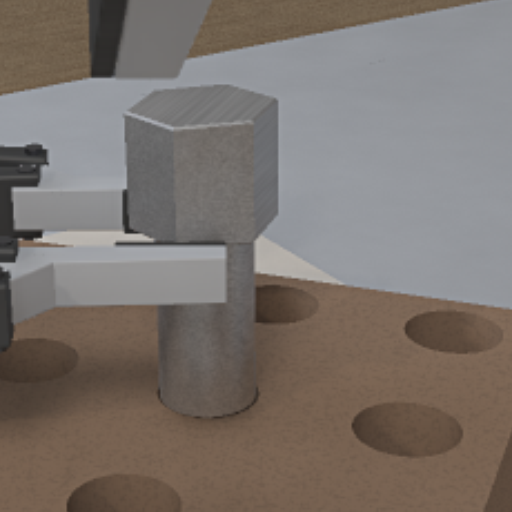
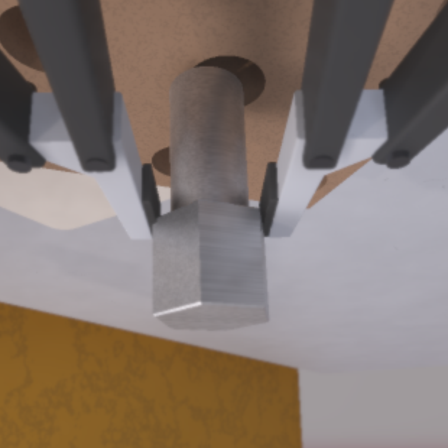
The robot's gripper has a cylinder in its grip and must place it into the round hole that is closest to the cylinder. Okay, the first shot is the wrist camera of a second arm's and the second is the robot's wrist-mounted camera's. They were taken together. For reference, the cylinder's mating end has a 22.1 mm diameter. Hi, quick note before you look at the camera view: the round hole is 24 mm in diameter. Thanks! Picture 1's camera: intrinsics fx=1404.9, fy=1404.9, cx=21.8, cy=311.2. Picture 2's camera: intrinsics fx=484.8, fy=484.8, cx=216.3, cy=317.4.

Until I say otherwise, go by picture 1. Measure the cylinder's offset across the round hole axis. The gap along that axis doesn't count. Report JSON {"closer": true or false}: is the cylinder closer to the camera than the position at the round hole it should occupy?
{"closer": true}
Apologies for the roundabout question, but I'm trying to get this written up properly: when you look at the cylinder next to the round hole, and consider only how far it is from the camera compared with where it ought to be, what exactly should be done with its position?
Move it farther from the camera
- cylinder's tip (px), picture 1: (207, 393)
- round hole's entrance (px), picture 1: (207, 392)
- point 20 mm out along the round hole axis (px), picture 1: (208, 316)
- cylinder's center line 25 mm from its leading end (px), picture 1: (205, 296)
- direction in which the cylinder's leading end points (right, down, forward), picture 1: [0.07, 0.91, 0.42]
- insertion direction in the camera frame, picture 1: [0.06, 0.90, 0.44]
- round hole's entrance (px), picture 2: (225, 84)
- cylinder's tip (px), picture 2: (206, 93)
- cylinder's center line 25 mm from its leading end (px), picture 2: (208, 168)
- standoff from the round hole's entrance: 2.9 mm
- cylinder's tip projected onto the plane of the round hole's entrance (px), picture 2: (206, 84)
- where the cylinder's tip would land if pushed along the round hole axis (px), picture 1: (207, 404)
